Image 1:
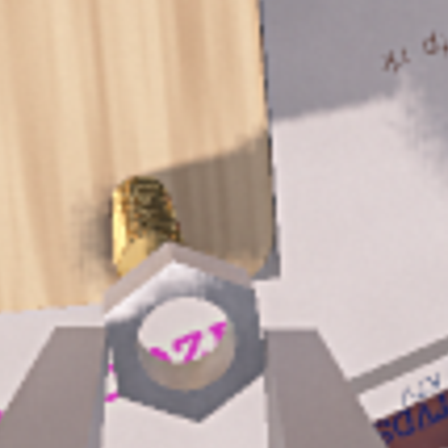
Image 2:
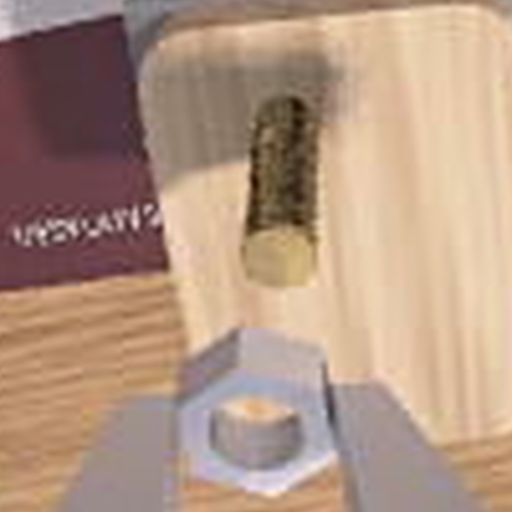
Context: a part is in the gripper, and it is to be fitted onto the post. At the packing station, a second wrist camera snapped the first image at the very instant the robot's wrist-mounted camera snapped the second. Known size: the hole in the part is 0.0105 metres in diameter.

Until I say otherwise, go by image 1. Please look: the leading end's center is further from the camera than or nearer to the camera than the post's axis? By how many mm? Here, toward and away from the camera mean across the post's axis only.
0.9 mm nearer
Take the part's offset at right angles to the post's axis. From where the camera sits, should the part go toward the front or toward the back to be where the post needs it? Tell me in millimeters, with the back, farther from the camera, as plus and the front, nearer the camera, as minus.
+0.9 mm
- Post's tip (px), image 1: [153, 268]
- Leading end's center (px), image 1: [180, 318]
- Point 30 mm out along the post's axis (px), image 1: [168, 345]
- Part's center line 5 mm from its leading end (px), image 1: [183, 333]
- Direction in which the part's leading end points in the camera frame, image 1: [-0.08, -0.17, 0.98]
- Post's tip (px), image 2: [279, 259]
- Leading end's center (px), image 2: [259, 386]
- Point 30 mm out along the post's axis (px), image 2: [271, 407]
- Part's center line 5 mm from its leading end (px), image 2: [257, 414]
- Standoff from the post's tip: 24.7 mm
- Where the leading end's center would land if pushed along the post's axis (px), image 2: [267, 267]
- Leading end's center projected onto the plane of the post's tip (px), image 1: [166, 258]
